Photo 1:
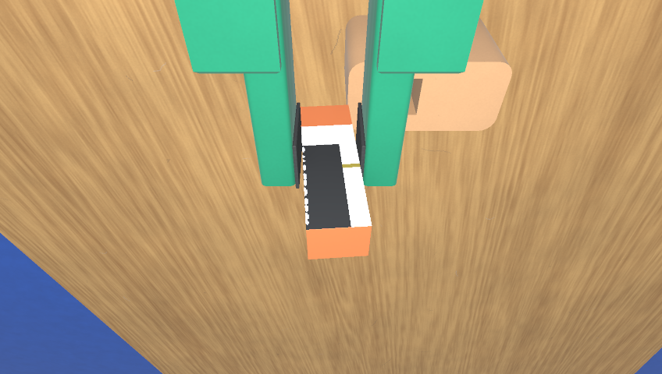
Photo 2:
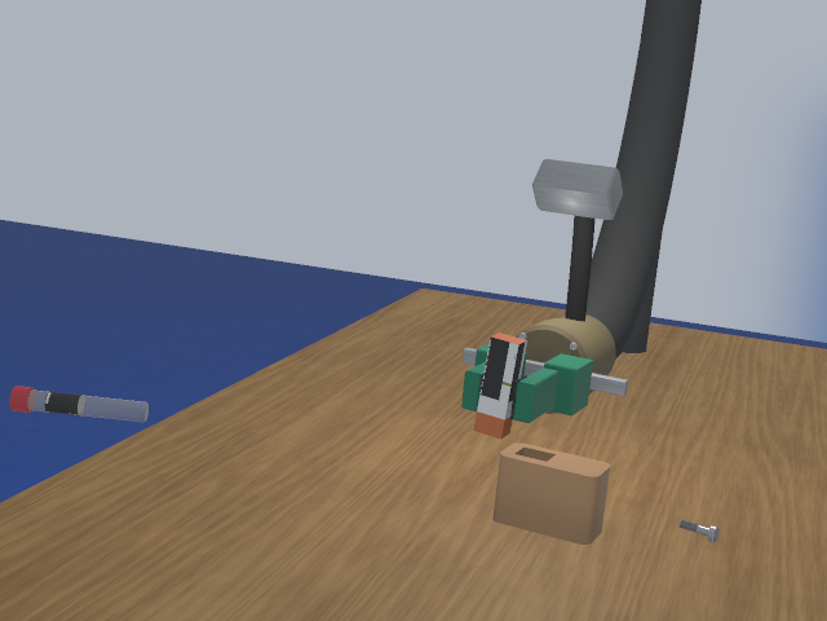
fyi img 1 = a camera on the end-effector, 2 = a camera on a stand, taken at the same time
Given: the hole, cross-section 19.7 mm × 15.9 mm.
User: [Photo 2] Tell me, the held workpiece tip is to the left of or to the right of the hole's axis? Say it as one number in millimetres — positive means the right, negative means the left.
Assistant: -26
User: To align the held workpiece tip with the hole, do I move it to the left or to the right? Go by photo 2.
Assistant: right
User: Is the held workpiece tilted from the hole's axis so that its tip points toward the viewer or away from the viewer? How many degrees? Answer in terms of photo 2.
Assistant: away, 2 deg
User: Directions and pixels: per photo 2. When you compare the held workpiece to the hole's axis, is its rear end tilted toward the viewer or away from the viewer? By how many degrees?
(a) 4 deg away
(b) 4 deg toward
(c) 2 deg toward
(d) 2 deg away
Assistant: c
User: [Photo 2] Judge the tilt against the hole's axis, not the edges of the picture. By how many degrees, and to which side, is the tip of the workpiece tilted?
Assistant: 4° to the left
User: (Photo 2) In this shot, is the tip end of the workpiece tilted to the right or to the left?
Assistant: It's tilted to the left.
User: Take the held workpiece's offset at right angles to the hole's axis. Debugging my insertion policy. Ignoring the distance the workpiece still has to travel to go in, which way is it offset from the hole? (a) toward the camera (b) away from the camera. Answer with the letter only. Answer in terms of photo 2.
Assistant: b
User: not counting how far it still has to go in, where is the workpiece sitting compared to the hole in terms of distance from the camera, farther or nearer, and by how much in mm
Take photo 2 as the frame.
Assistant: farther, 4 mm
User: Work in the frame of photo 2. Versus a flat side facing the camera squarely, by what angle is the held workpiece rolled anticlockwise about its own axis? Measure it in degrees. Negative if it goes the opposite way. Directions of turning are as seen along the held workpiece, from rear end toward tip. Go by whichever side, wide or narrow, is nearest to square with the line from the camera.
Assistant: -19
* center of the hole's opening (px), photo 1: (393, 97)
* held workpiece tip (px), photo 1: (324, 121)
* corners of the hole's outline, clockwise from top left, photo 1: (369, 78), (422, 78), (416, 114), (366, 114)
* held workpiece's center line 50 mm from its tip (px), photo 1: (336, 224)
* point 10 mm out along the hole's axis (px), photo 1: (396, 112)
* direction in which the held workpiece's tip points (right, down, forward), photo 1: [-0.08, -0.72, 0.69]
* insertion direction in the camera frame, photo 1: [0.00, -0.72, 0.70]
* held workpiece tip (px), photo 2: (491, 432)
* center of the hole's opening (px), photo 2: (535, 454)
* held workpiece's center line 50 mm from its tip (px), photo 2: (506, 350)
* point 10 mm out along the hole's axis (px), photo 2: (537, 437)
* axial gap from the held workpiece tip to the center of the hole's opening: 9 mm
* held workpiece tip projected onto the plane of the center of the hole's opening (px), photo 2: (490, 446)
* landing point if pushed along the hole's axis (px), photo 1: (324, 107)
